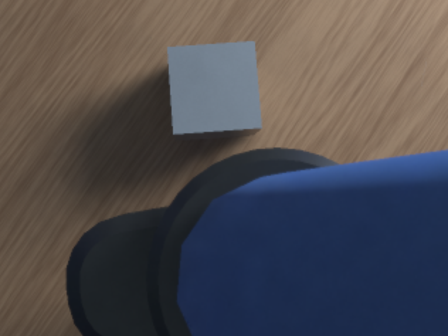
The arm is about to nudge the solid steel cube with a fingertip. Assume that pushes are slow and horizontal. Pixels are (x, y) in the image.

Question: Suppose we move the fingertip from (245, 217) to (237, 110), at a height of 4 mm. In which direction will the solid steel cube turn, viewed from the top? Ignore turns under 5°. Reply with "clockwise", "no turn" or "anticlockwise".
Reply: anticlockwise
